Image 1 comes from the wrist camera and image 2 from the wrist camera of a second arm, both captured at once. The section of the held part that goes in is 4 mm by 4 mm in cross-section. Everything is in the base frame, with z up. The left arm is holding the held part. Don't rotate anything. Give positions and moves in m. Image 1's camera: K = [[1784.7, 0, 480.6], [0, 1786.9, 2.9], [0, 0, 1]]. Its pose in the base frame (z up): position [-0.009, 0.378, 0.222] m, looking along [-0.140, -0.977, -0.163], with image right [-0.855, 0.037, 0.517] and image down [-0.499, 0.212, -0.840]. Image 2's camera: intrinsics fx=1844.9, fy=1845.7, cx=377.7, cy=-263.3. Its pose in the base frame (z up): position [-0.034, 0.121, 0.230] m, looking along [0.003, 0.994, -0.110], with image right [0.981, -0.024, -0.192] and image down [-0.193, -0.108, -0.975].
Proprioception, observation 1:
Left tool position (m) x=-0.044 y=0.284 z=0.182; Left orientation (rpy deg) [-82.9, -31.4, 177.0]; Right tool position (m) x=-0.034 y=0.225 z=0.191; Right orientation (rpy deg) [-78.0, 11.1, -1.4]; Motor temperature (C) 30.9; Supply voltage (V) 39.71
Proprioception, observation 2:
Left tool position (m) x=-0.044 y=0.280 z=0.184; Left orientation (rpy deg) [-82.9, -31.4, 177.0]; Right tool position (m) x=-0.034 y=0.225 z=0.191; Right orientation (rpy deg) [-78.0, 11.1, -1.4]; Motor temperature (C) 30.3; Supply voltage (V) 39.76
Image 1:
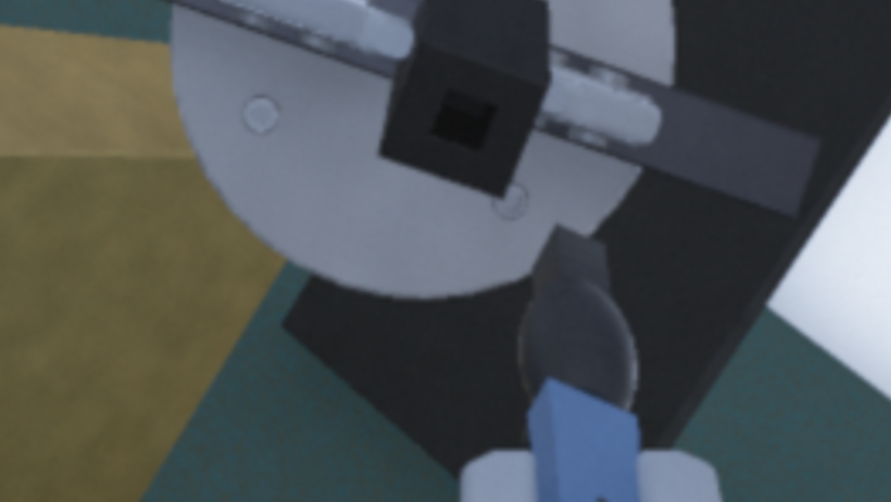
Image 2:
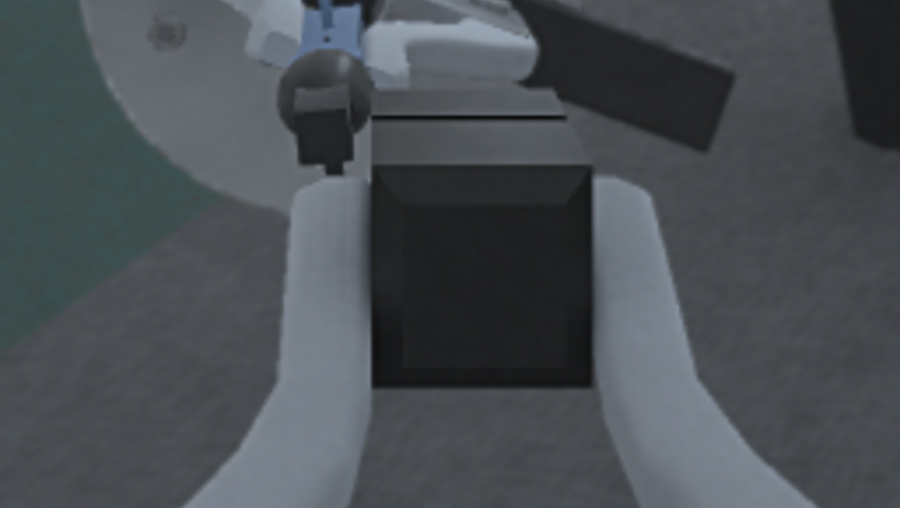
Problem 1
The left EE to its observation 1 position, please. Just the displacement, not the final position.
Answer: x=0.000 y=0.004 z=-0.002
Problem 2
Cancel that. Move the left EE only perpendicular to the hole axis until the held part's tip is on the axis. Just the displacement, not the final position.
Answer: x=0.009 y=0.000 z=-0.001
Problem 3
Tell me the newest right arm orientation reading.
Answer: [-78.0, 11.1, -1.4]
